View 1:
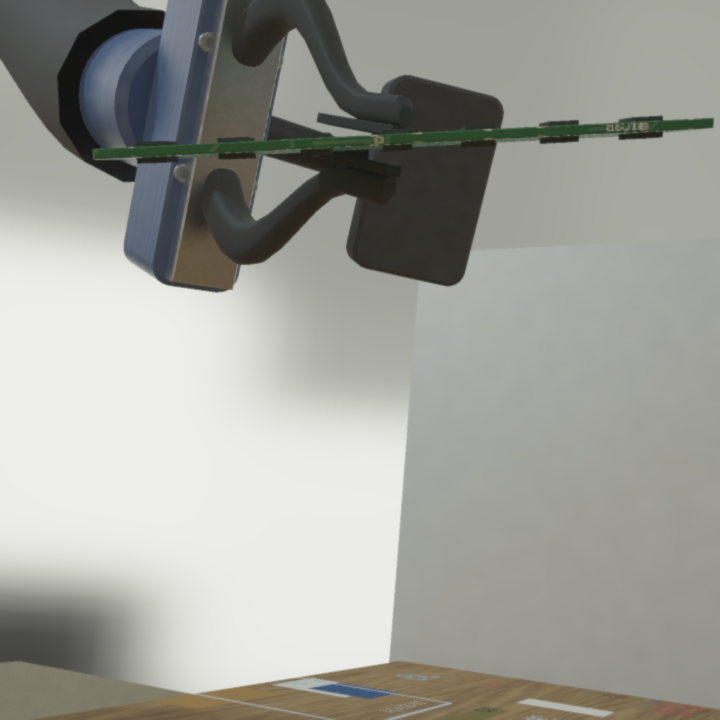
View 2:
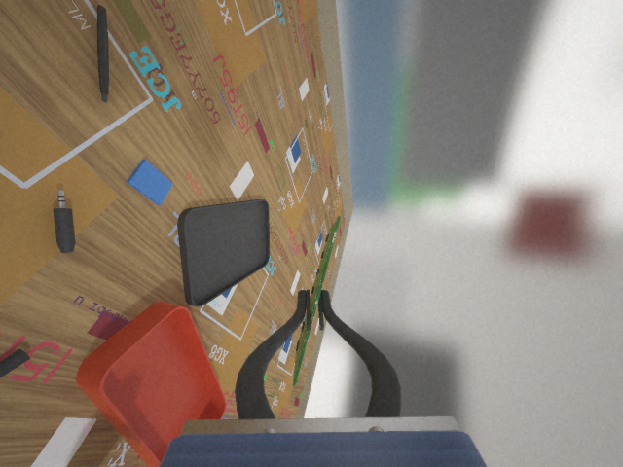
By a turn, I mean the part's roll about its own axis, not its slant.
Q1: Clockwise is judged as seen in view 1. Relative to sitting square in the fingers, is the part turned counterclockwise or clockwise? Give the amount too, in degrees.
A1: 15° counterclockwise
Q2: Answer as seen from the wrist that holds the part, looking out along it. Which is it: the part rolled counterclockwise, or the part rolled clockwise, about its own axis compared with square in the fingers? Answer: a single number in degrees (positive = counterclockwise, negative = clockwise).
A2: -15
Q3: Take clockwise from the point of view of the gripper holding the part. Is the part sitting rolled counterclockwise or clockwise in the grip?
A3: clockwise
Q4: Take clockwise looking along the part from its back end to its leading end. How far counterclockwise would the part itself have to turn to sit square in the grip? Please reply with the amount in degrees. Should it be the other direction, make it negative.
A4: 15
